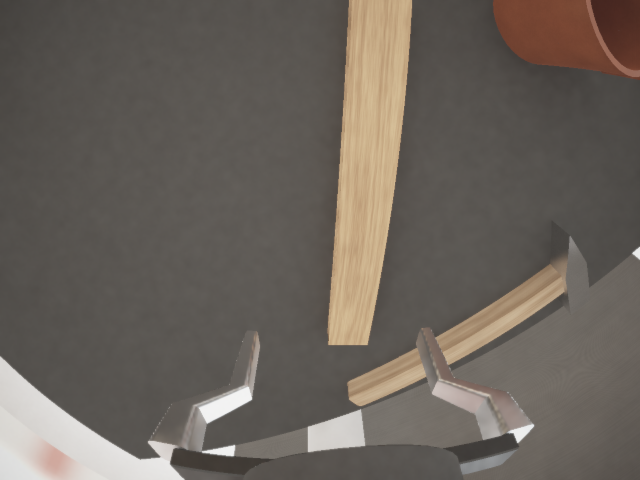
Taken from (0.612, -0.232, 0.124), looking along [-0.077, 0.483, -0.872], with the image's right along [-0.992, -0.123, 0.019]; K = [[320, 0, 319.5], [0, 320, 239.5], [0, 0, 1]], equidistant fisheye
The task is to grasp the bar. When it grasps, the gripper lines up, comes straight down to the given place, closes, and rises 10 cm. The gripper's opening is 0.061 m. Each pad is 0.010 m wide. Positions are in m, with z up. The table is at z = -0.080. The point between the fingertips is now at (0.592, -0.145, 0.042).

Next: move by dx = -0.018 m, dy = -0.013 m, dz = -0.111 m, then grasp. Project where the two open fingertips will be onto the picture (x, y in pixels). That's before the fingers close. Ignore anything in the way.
(310, 199) and (402, 200)

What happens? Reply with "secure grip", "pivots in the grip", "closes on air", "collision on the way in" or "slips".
secure grip
